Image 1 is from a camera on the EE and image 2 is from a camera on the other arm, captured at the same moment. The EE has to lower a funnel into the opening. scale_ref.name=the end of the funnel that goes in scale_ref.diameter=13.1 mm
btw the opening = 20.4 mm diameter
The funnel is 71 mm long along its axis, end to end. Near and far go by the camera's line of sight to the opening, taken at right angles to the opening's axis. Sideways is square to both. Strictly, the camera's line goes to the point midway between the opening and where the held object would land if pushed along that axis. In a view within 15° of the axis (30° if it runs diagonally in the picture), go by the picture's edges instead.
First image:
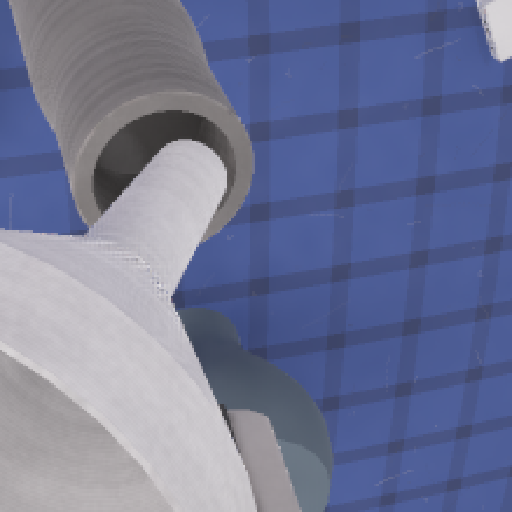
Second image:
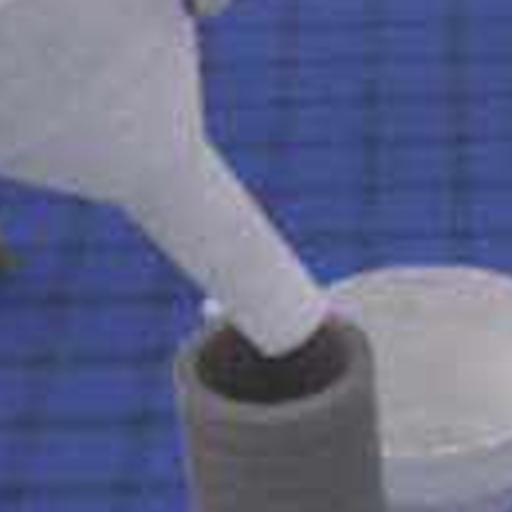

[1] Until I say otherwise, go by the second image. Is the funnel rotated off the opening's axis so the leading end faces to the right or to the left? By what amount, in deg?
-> 32° right
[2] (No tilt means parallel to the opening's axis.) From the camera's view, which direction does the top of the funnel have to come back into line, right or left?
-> Right
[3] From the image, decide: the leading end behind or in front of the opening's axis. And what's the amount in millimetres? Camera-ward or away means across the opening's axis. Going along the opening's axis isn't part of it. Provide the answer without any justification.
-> 2 mm behind
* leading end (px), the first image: (190, 174)
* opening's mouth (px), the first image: (165, 177)
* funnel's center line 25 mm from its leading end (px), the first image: (121, 275)
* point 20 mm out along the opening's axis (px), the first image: (198, 256)
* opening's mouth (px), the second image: (273, 358)
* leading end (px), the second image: (294, 324)
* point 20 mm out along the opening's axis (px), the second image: (260, 225)
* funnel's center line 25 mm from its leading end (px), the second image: (173, 183)
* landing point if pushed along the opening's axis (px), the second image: (296, 348)
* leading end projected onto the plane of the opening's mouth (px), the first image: (184, 161)
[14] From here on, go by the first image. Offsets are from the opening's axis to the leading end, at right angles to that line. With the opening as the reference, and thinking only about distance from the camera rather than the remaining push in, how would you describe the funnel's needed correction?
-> Further from the camera
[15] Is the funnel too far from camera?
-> No
